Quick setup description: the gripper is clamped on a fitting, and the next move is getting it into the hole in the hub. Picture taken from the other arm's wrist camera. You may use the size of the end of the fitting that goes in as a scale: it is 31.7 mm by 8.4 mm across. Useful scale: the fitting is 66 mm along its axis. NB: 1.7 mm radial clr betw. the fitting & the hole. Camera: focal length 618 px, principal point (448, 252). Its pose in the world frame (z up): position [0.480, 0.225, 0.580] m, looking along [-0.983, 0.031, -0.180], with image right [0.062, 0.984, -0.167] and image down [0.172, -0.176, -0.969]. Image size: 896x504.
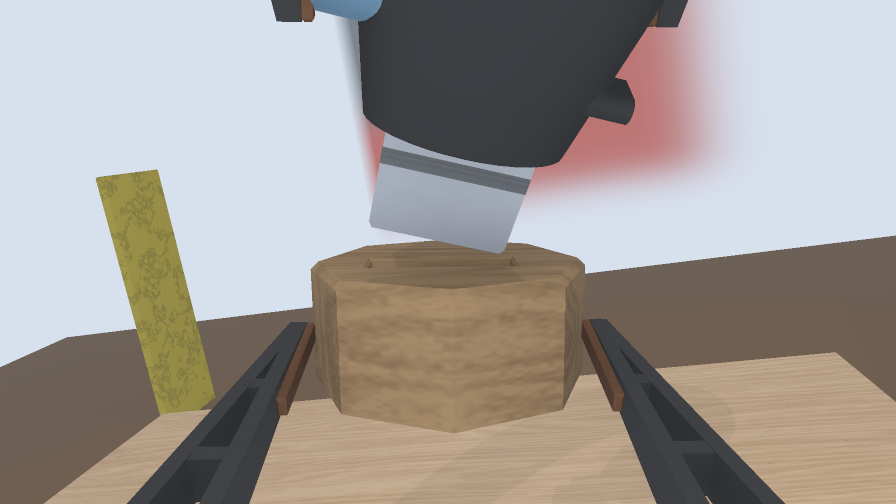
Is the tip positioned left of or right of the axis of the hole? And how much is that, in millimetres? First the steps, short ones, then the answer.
Tip at (437, 230), hole at (441, 261)
Gap along the axis ≈ 8.2 mm
Pushed straight in, it lands at (437, 264)
Its miss has a component of 3.6 px left
Scale that way ≈ 4.16 px/mm
Offset = 3.6 / 4.16 = 0.9 mm
Final answer: 0.9 mm left

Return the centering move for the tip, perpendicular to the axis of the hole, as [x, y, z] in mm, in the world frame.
[-3.6, 1.0, -0.2]

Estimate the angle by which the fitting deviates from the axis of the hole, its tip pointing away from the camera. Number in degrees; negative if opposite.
30

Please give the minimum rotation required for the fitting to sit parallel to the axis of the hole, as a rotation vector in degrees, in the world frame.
[12, -30, 5]

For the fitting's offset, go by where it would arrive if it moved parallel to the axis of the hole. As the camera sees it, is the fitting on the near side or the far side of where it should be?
the near side

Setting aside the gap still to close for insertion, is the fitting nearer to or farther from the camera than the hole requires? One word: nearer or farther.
nearer

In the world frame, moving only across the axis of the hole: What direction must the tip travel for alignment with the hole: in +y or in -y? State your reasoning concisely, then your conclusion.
Move right ≈ 0.9 mm, along [0.05, 0.99, -0.16]
Move away from the camera ≈ 3.7 mm, along [-1.00, 0.05, -0.01]
y: 0.9 × 0.99 + 3.7 × 0.05 = 1.1 mm
Final answer: +y

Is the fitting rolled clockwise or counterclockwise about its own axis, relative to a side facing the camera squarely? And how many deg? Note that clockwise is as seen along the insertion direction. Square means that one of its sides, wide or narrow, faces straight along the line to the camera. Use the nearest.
6 degrees counterclockwise

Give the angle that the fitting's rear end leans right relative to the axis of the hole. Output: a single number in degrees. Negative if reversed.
13

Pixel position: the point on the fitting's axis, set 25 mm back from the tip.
(462, 138)

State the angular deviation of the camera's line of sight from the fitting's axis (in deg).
53

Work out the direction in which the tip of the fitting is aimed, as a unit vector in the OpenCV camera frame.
[-0.22, 0.75, 0.62]

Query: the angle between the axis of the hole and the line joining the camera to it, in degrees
79
